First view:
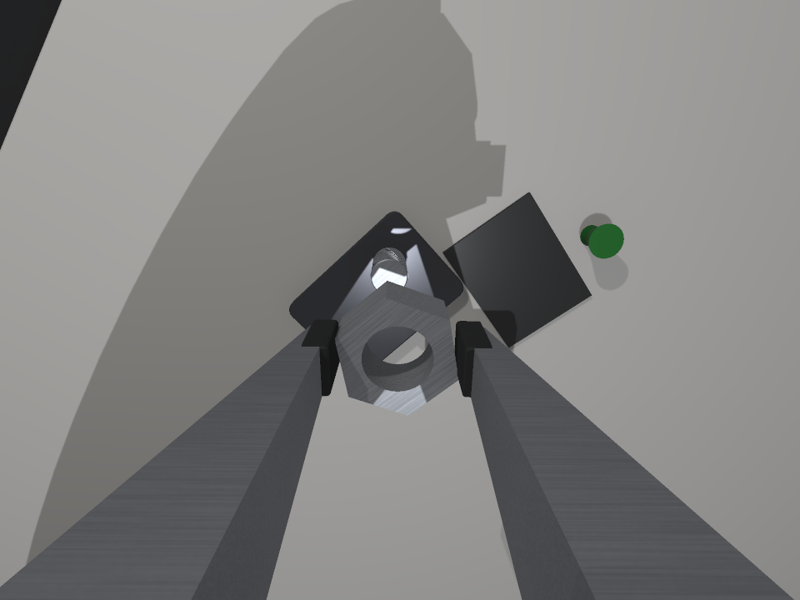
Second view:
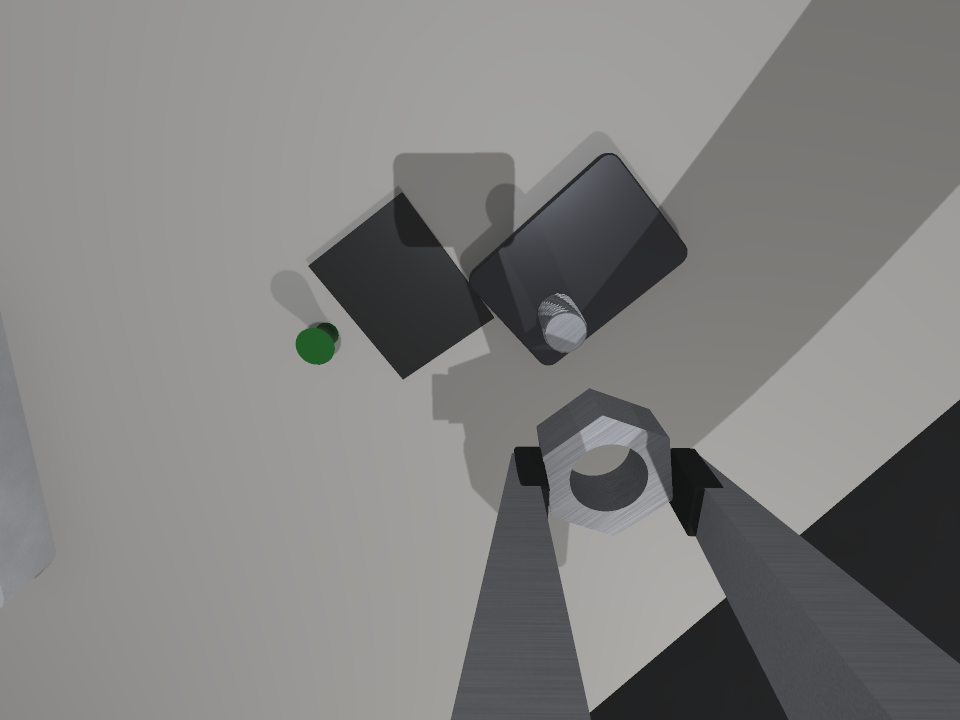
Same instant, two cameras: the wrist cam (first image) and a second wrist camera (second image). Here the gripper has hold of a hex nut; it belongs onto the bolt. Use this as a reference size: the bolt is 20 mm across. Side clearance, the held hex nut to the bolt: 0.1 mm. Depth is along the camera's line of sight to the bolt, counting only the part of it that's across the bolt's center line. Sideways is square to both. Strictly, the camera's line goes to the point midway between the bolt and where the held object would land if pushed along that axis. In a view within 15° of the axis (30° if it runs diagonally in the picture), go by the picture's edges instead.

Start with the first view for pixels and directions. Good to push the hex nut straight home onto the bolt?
Not yet. Shift the hex nut 3.3 mm to the left and 4.4 mm toward the bottom of the picture. Then slide it straight on.
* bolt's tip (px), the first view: [389, 277]
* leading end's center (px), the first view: [397, 335]
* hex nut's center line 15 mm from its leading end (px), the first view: [397, 356]
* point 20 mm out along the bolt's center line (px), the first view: [388, 288]
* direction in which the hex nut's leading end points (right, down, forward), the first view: [0.00, -0.32, 0.95]
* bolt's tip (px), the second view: [565, 332]
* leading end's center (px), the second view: [595, 445]
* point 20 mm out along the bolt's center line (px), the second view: [572, 348]
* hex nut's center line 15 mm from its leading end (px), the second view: [607, 474]
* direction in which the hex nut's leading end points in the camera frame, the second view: [0.00, -0.35, 0.94]
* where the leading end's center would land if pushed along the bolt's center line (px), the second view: [558, 341]
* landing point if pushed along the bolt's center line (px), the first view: [395, 269]
